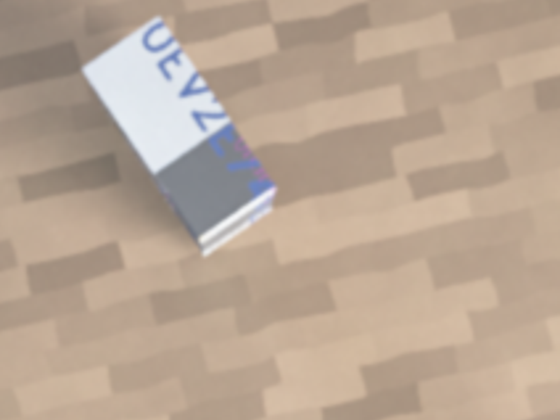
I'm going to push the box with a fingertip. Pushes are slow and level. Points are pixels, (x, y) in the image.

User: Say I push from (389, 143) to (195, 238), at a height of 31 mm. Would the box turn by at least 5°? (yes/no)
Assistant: yes
